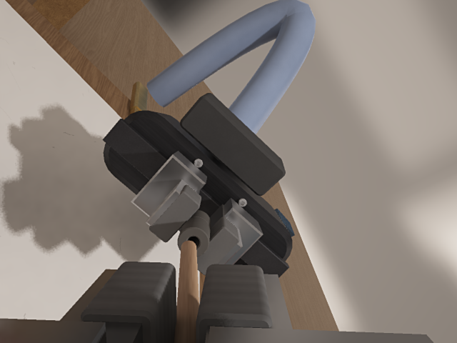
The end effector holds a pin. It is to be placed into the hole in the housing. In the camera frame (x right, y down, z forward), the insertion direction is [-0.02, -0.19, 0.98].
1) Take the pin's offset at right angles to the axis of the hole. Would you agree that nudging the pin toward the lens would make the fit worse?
Yes

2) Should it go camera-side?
No.

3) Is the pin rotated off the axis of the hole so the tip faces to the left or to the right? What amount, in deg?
5° left

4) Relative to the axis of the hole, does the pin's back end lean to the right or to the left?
Right

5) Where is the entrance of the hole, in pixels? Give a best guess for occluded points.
(193, 242)

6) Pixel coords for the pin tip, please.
(188, 247)

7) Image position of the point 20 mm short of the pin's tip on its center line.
(188, 282)

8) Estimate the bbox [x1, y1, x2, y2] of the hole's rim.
[187, 236, 199, 248]

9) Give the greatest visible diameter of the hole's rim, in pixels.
12

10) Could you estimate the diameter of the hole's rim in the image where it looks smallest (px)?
12

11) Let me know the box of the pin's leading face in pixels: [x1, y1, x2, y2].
[180, 240, 196, 255]

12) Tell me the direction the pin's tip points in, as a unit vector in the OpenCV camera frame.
[-0.12, -0.18, 0.98]

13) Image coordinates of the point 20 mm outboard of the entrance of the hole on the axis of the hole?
(188, 267)

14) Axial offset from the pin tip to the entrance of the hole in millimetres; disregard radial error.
24.6 mm

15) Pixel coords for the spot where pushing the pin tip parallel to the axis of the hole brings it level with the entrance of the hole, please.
(194, 221)
